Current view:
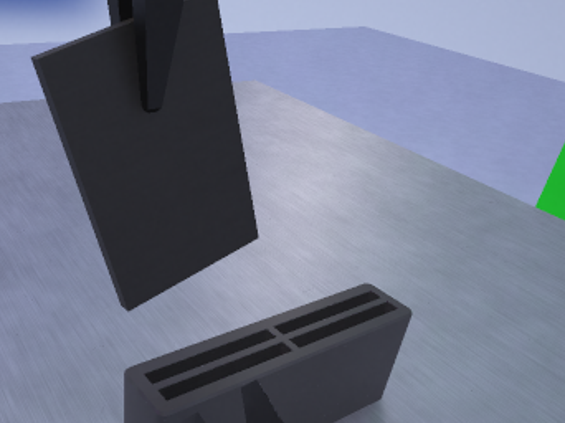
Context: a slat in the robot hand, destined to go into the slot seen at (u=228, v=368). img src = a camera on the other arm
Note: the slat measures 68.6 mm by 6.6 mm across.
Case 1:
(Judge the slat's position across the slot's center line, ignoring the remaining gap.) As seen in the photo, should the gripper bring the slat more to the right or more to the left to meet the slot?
It should bring it more to the right.
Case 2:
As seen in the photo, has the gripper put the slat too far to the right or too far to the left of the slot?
It has put it too far to the left.
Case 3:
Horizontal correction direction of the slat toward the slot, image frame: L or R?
R
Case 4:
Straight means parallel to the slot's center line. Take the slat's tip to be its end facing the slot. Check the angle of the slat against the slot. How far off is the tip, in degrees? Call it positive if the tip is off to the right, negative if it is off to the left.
+16.5°
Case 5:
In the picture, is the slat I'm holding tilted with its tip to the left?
No
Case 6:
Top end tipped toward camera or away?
toward
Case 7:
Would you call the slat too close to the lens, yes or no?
No
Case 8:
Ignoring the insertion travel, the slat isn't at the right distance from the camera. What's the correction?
Bring it closer to the camera.
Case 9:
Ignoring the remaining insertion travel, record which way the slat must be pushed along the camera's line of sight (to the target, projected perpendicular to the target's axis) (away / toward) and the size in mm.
Toward, 16.1 mm
